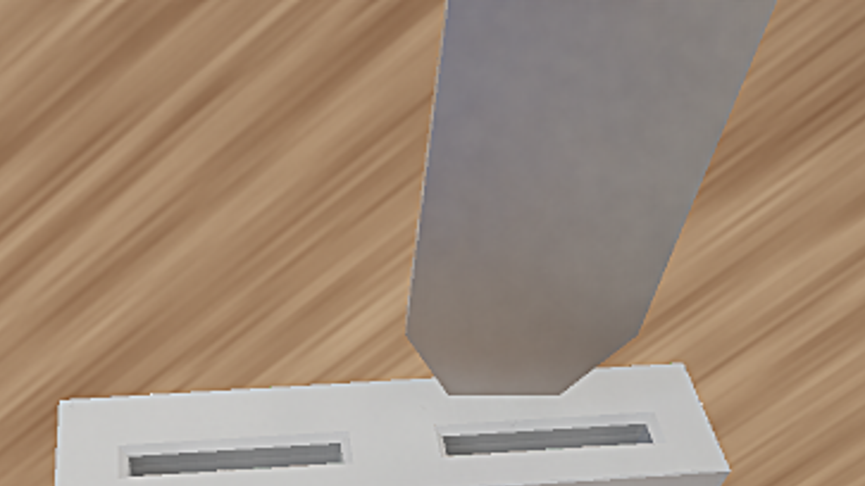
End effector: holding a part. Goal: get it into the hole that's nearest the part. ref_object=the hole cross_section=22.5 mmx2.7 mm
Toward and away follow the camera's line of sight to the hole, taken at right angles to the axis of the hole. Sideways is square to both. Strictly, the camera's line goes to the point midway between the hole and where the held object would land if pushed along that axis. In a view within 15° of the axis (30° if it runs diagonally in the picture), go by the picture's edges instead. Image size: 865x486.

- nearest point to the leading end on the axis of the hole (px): [566, 390]
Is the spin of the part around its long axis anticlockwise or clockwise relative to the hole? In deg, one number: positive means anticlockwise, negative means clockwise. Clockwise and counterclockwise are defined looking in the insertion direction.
-5.5
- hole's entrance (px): [549, 434]
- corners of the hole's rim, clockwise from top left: [443, 431], [648, 418], [656, 437], [448, 450]
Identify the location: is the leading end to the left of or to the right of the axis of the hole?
left
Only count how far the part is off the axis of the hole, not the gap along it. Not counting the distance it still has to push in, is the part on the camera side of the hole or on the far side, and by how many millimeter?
On the camera side, 3 mm.
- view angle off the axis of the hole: 44.1 degrees
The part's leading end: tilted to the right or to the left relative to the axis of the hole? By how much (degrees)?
1.2 degrees right
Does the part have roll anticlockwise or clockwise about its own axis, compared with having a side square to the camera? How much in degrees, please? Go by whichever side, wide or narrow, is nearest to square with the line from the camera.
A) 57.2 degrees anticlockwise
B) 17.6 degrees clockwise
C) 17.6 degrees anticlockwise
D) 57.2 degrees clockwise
C
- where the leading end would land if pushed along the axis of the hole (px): [490, 436]
